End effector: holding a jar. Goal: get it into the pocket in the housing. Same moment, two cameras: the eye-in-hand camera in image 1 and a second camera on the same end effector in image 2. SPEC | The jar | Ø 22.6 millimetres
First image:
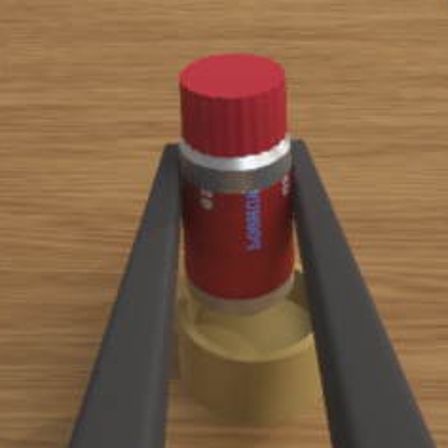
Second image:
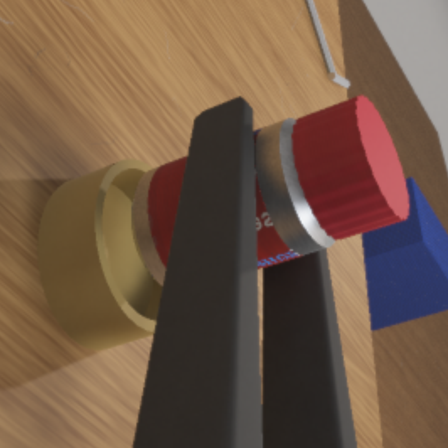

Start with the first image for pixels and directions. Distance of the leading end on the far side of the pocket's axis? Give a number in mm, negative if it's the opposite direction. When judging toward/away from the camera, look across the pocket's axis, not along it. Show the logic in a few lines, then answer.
The first image: leading end at (240, 284), pocket at (254, 302)
The second image: leading end at (160, 231), pocket at (147, 240)
Let g be the gap along the axis, d the offset away from the first image's camera, and s the offset to the right in the first image
s ≈ -3.0 mm
In the first image it looks 3.3 mm out along the axis: 0.8 g + 0.59 d + 0.01 s = 3.3
In the second image it looks -0.9 mm across the axis (down is positive): -0.76 d + 0.66 s = -0.9
Solving: g = 5.2 mm, d = -1.4 mm
So: -1.4
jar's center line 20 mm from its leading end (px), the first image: (236, 193)
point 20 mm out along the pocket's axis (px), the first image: (252, 212)
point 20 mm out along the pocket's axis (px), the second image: (237, 209)
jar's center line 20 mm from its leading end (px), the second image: (253, 199)
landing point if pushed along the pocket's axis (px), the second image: (137, 239)
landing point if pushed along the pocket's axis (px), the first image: (240, 307)
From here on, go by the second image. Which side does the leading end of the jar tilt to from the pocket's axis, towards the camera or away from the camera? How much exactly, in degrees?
1 deg away
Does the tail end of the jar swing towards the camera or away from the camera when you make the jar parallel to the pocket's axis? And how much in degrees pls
1 deg away
